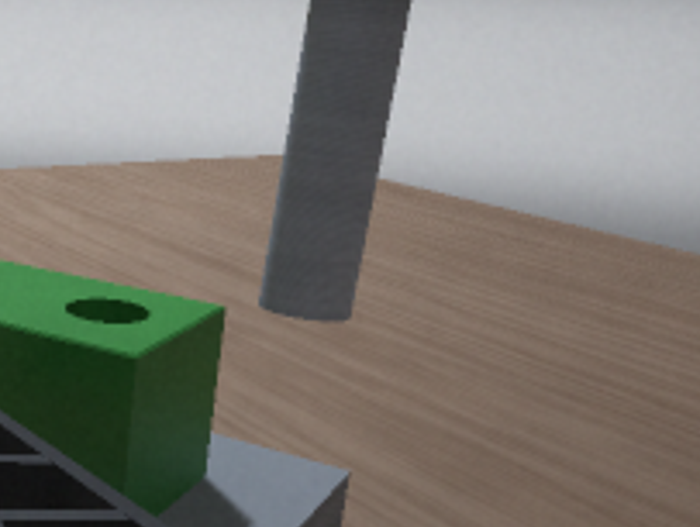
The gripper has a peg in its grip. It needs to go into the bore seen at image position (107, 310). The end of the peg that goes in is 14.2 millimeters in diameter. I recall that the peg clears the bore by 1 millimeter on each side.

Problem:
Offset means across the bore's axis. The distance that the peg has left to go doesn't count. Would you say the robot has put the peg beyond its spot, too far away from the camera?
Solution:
No

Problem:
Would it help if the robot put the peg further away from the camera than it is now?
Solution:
Yes

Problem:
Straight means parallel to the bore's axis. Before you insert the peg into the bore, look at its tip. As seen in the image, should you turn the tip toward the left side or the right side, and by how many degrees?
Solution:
The right side, 2 degrees

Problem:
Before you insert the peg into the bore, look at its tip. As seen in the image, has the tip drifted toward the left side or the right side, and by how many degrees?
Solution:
The left side, 2 degrees

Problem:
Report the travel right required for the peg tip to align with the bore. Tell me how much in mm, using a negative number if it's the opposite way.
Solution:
-33.0

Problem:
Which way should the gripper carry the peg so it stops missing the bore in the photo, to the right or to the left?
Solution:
It should carry it to the left.

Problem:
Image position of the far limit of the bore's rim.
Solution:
x=111, y=299

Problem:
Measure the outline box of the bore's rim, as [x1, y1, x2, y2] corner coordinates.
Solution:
[65, 298, 150, 323]

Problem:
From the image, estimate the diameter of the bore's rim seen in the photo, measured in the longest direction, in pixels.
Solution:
85

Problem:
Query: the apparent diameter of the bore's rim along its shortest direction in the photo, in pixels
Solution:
24

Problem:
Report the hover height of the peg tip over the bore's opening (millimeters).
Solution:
10.0

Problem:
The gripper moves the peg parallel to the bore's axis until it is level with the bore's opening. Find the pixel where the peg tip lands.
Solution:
x=295, y=368

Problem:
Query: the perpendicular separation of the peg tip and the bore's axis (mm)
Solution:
39.6
